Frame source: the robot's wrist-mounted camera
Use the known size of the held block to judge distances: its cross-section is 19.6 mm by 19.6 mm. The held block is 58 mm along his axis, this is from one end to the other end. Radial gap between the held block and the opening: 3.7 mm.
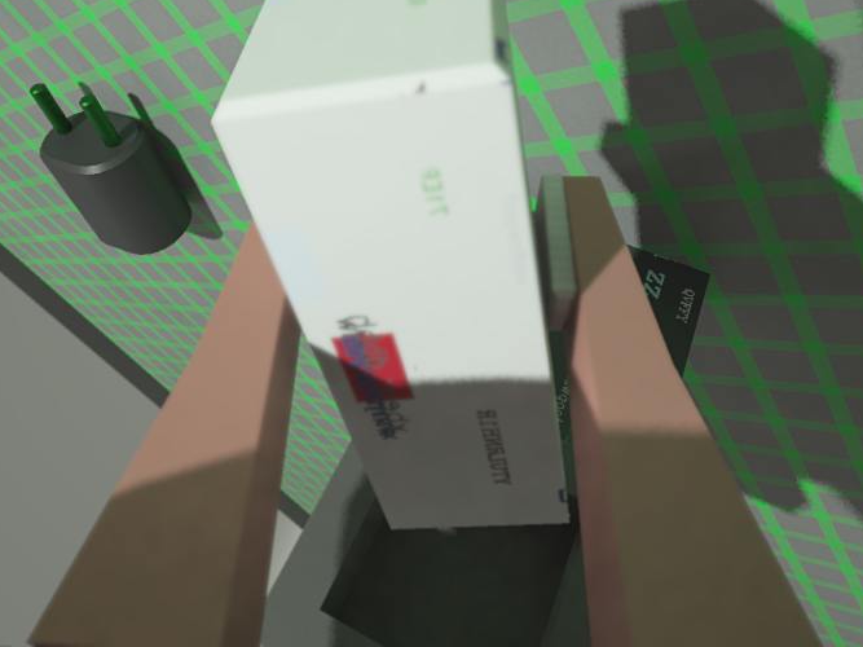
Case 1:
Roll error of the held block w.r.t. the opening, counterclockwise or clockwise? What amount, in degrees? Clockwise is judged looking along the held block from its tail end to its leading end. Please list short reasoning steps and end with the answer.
Across its leading end, its midline runs from (406, 452) to (553, 444)
Matched to the opening, that would run from (413, 426) to (549, 473)
So it's rolled about 24° counterclockwise
So: counterclockwise, 24 deg
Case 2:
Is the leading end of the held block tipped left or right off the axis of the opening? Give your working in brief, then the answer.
Leading end at (478, 448)
50 mm back along its center line: (390, 107)
If it were straight, that would be at (520, 185)
The difference has a component of 147.4 px left
At about 13.4 px/mm, that's 147.4 / 13.4 = 11.0 mm
Its tail end leans asin(11.0 / 50) = 13° that way, so its leading end points right
So: right
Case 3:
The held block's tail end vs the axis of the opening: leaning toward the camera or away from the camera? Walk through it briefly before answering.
Leading end at (478, 448)
50 mm back along its center line: (390, 107)
If it were straight, that would be at (520, 185)
The difference has a component of 74.4 px away from the camera
At about 10.01 px/mm, that's 74.4 / 10.01 = 7.4 mm
Its tail end leans asin(7.4 / 50) = 9° that way, so its leading end points toward the camera
So: away
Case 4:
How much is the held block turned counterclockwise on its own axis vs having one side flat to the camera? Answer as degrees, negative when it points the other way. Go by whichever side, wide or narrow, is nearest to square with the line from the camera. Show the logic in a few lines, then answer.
Across its leading end, its midline runs from (406, 452) to (553, 444)
Square to the camera, that would run from (406, 467) to (550, 430)
So it's rolled about 12° clockwise
So: -12
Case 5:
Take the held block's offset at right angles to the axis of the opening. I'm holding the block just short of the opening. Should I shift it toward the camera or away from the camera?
I should shift it toward the camera.
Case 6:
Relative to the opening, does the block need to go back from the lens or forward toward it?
Forward toward the lens, 8.3 mm.
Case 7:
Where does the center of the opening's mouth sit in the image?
(461, 555)
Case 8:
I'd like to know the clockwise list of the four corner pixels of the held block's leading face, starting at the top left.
(410, 390), (547, 381), (560, 519), (401, 524)
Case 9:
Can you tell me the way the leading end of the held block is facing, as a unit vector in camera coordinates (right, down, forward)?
[0.20, 0.76, 0.62]
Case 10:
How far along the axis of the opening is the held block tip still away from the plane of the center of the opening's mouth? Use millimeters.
Can't tell exactly from nearly end-on: probably 14 to 26 mm. A side view would settle it.
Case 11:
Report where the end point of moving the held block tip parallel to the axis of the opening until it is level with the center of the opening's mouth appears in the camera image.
(471, 491)
